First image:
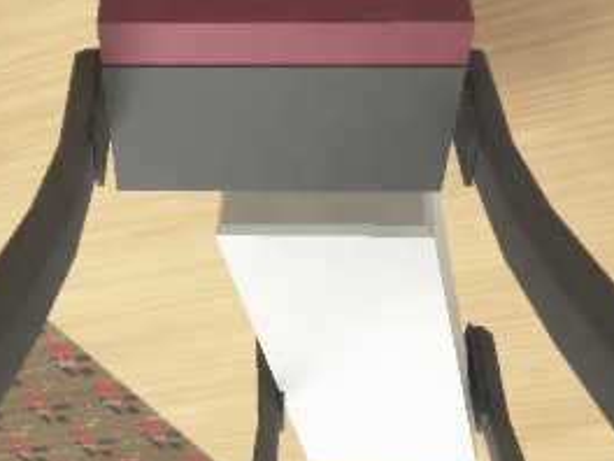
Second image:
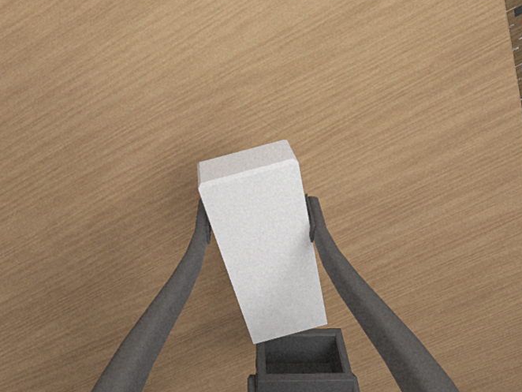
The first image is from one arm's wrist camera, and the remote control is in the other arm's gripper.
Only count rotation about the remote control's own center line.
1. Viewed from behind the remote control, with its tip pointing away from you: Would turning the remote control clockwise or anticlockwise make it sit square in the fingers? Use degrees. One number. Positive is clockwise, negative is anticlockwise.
+7
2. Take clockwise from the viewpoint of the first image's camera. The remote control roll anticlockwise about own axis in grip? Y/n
no
